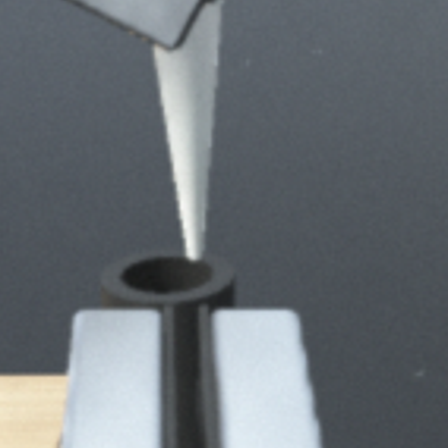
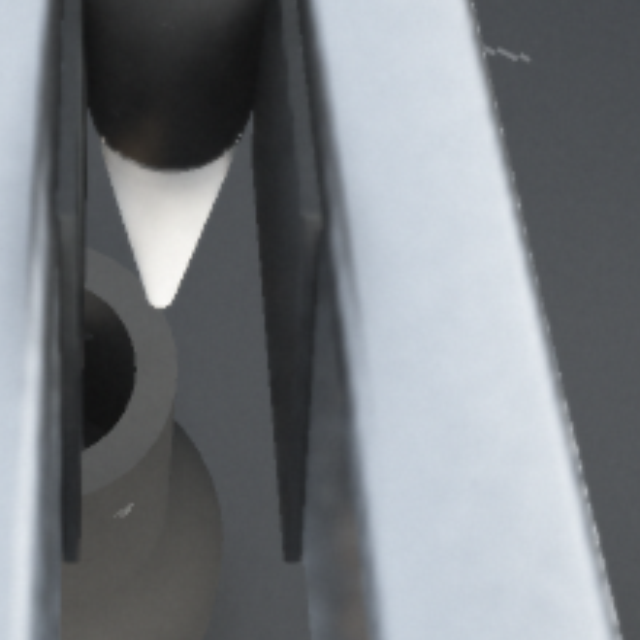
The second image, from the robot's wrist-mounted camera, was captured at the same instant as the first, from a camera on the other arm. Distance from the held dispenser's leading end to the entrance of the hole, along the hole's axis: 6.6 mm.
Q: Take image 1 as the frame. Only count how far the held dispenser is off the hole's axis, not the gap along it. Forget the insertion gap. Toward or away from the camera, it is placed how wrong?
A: Too much toward the camera

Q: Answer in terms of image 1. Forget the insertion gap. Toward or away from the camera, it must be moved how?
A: Away from the camera
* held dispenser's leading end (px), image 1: (195, 256)
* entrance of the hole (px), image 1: (167, 274)
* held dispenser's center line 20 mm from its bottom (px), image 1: (189, 129)
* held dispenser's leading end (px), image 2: (160, 294)
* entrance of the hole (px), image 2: (42, 368)
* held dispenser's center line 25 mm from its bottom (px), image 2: (166, 175)
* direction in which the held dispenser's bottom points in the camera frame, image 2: [0.00, 0.45, 0.89]
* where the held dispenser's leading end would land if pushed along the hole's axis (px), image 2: (158, 321)
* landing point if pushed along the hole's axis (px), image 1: (197, 296)
